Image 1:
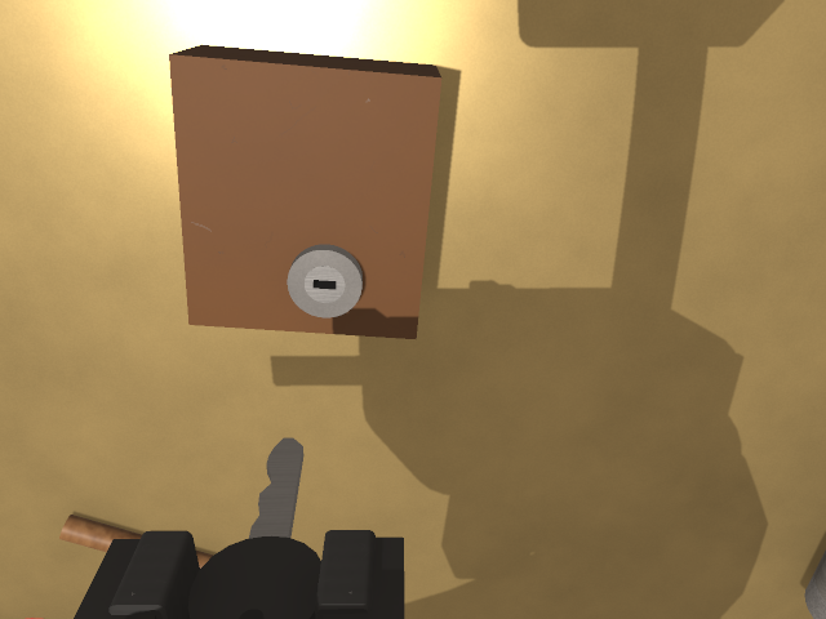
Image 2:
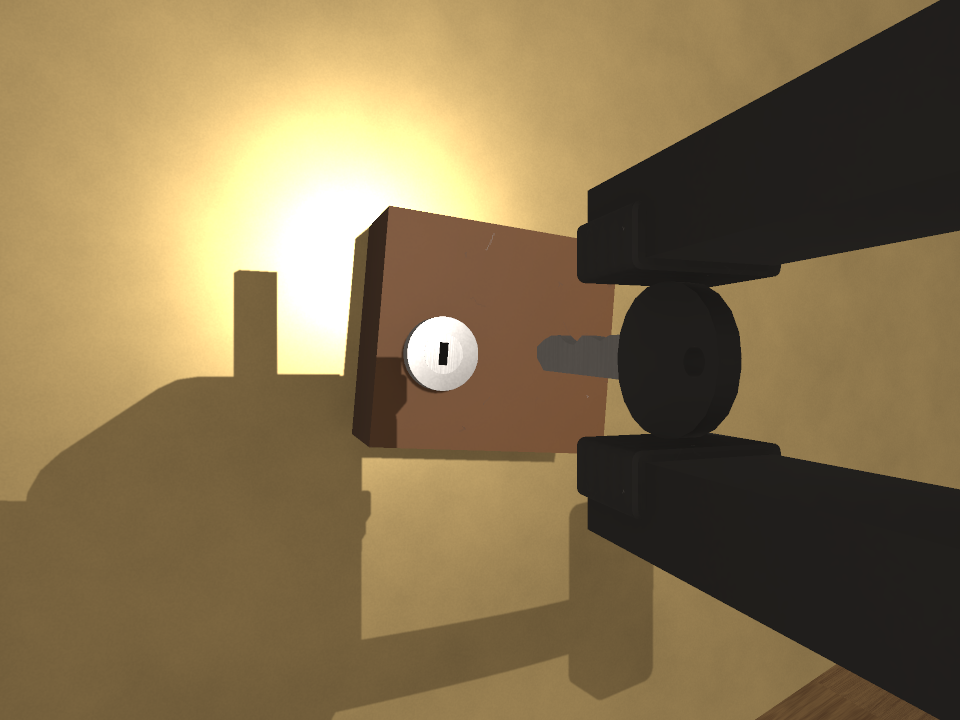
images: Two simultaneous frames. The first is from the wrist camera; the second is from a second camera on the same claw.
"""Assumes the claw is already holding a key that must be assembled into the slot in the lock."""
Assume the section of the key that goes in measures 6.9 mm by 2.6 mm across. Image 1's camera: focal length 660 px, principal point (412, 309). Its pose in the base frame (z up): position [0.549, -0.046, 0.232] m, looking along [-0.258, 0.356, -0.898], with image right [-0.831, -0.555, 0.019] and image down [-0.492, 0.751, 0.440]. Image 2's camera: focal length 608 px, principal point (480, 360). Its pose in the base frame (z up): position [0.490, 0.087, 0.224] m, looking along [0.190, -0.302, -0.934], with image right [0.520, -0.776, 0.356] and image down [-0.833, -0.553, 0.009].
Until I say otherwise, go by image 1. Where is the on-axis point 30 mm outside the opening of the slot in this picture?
(313, 328)

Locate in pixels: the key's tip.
(288, 442)

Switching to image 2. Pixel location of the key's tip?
(542, 352)

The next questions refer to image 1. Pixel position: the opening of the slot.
(324, 284)

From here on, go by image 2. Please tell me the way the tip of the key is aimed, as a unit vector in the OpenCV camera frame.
[-0.36, -0.04, 0.93]

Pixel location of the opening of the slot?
(443, 353)

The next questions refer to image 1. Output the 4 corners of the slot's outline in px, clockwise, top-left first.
(313, 279), (336, 281), (336, 289), (313, 288)

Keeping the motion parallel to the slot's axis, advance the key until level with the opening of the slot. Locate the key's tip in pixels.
(324, 294)

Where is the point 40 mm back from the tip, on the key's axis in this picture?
(258, 595)

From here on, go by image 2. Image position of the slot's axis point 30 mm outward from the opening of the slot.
(476, 353)

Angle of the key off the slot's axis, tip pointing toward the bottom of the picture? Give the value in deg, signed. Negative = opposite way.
-2

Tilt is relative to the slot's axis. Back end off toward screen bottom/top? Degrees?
Toward screen bottom, 2°

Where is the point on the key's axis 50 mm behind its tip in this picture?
(727, 363)

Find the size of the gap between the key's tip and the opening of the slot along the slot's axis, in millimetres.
76.6 mm

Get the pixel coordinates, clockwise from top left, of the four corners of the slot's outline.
(440, 342), (448, 342), (447, 365), (438, 364)

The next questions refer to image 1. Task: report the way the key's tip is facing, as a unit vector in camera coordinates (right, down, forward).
[-0.05, -0.44, 0.90]

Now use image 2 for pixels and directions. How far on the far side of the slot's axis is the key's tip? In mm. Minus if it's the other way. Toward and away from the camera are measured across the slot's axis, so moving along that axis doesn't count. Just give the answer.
-3.4

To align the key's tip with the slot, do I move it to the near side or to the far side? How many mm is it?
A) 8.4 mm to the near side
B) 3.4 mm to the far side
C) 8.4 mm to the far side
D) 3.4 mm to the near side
B

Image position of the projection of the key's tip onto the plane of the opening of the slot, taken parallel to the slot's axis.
(433, 352)

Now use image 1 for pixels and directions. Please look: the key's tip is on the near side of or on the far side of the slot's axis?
Far side
